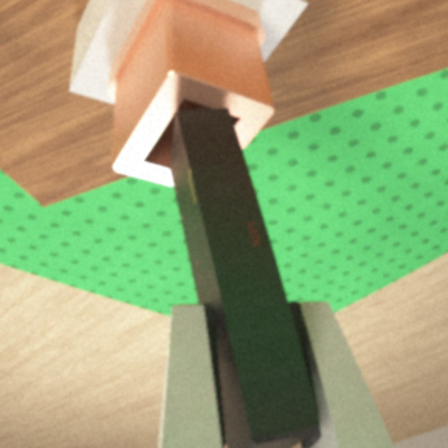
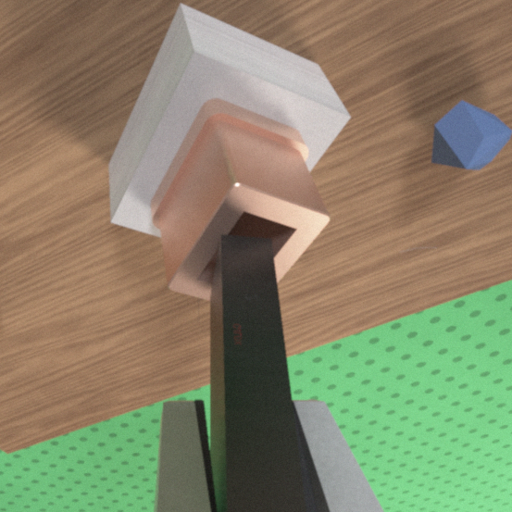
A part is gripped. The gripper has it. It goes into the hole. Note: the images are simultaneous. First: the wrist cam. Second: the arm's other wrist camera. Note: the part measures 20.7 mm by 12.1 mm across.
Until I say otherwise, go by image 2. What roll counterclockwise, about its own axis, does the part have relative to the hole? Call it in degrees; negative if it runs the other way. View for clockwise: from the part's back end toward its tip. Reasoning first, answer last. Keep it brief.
Across its tip, its midline runs from [218, 265] to [259, 268]
Matched to the hole, that would run from [221, 259] to [256, 274]
So it's rolled about 22° counterclockwise
=> 22
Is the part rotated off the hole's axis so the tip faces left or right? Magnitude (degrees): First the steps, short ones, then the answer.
Tip at [239, 267]
50 mm back along its center line: [248, 434]
If it were straight, that would be at [284, 441]
The difference has a component of 32.3 px left
At about 5.27 px/mm, that's 32.3 / 5.27 = 6.1 mm
Its back end leans asin(6.1 / 50) = 7° that way, so its tip points right
=> 7° right
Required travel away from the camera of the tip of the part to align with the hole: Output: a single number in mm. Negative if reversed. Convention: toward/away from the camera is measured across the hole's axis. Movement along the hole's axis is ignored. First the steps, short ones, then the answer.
Image 2: tip at [239, 267], hole at [245, 255]
Image 1: tip at [196, 136], hole at [190, 140]
Let g be the gap along the axis, d the offset away from image 2's camera, and s the offset to the right in image 2
s ≈ -2.2 mm
In image 2 it looks 2.5 mm out along the axis: 0.69 g + 0.72 d + 0.01 s = 2.5
In image 1 it looks -0.8 mm out along the axis: 0.74 g - 0.66 d + 0.14 s = -0.8
Solving: g = 1.3 mm, d = 2.2 mm
=> -2.2
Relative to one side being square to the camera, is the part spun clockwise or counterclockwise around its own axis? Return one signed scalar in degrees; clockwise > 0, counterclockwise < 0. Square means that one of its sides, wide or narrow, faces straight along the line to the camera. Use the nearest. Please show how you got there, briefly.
Across its tip, its midline runs from [218, 265] to [259, 268]
Square to the camera, that would run from [218, 268] to [260, 265]
So it's rolled about 12° clockwise
=> 12
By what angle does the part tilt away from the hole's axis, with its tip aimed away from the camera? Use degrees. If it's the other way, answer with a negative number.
5
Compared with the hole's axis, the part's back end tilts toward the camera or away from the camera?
toward
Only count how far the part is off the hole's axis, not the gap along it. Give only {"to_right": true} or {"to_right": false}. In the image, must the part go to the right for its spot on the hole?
{"to_right": true}
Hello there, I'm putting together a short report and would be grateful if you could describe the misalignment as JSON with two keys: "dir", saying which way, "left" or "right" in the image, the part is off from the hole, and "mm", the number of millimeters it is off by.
{"dir": "left", "mm": 2.2}
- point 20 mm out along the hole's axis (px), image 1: [194, 207]
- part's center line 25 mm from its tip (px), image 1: [220, 226]
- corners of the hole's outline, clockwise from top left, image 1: [183, 98], [241, 117], [195, 177], [141, 161]
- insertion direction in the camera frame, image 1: [0.01, -0.82, 0.58]
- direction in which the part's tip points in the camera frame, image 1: [-0.14, -0.83, 0.53]
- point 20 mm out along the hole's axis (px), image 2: [261, 313]
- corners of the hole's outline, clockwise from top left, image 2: [243, 211], [297, 229], [245, 293], [196, 279]
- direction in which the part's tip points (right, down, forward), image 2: [0.11, -0.70, 0.70]
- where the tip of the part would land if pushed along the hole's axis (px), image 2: [238, 263]
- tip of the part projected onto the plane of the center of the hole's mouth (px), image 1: [196, 132]
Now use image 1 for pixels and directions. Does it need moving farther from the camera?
Yes.
